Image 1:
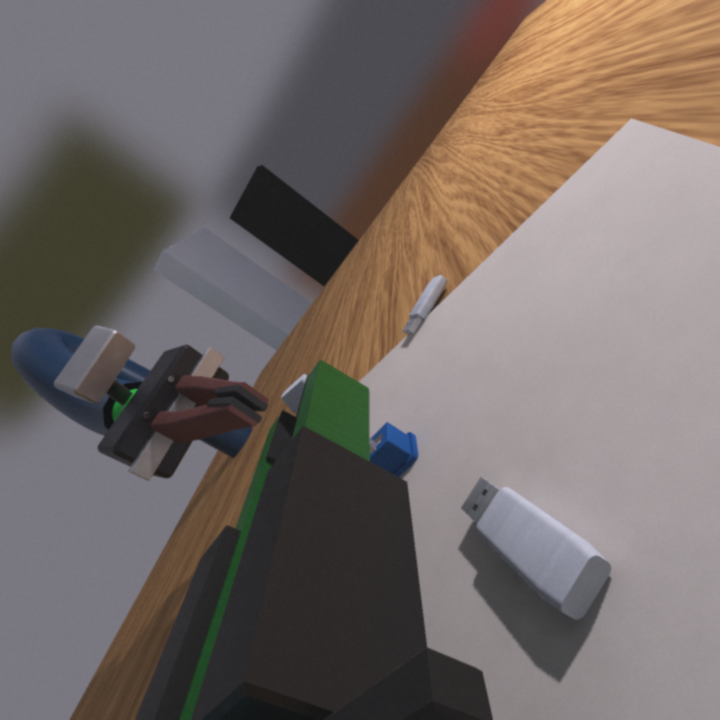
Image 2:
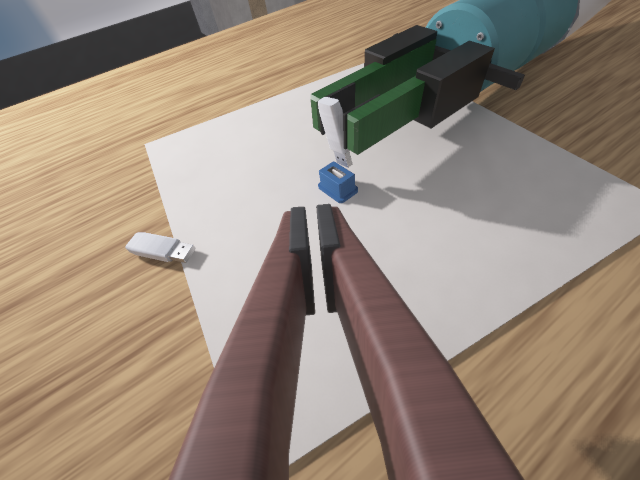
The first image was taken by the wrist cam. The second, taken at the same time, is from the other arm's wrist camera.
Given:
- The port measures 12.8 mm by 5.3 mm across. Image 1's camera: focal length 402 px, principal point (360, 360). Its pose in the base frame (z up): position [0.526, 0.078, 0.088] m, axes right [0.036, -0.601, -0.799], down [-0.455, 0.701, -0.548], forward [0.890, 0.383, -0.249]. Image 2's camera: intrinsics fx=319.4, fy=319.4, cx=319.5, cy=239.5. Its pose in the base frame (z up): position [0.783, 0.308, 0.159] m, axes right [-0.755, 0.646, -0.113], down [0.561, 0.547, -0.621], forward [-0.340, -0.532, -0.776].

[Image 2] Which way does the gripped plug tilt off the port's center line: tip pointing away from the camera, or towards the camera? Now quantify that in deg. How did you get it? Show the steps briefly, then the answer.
Tip at (344, 163)
30 mm back along its center line: (334, 124)
If it were straight, that would be at (342, 124)
The difference has a component of 1.7 px away from the camera
At about 0.9 px/mm, that's 1.7 / 0.9 = 1.9 mm
Its rear end leans asin(1.9 / 30) = 4° that way, so its tip points towards the camera
=> Towards, 4 deg
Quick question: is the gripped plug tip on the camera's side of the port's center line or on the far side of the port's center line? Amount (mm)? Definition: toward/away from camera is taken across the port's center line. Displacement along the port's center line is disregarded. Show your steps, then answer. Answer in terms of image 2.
Image 2: tip at (344, 163), port at (336, 172)
Image 1: tip at (366, 454), port at (372, 445)
Let g be the gap along the axis, d the offset away from image 2's camera, and s the offset to the right in image 2
s ≈ 6.1 mm
In image 2 it looks 5.1 mm out along the axis: 0.77 g + 0.63 d - 0.01 s = 5.1
In image 1 it looks 0.3 mm out along the axis: 0.92 g - 0.36 d - 0.11 s = 0.3
Solving: g = 2.9 mm, d = 4.7 mm
=> Far side, 4.7 mm
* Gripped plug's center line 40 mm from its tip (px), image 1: (301, 394)
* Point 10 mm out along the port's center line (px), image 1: (355, 434)
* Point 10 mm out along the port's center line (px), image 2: (335, 160)
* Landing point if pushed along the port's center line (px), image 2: (344, 167)
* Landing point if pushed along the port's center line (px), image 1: (371, 457)
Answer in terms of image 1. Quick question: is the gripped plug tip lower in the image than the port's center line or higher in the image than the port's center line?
Lower
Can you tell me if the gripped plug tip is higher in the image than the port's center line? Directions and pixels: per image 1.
No
